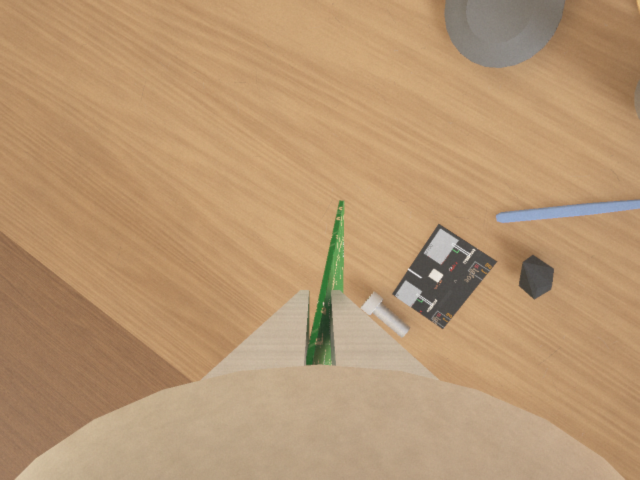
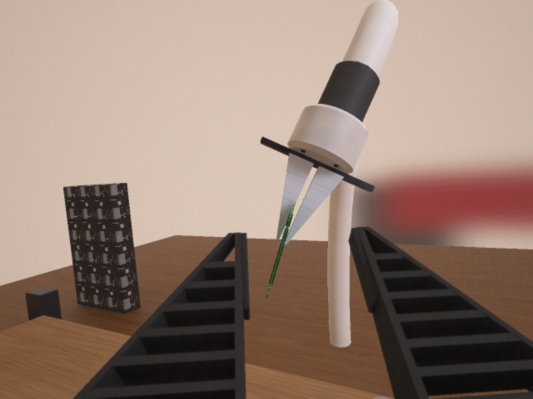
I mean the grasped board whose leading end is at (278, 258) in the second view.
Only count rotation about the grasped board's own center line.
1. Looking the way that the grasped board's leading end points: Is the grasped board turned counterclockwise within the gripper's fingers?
no
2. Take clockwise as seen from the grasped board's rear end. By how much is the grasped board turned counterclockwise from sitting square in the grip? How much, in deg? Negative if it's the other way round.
-8
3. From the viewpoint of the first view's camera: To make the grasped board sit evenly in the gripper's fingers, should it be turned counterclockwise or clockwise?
counterclockwise
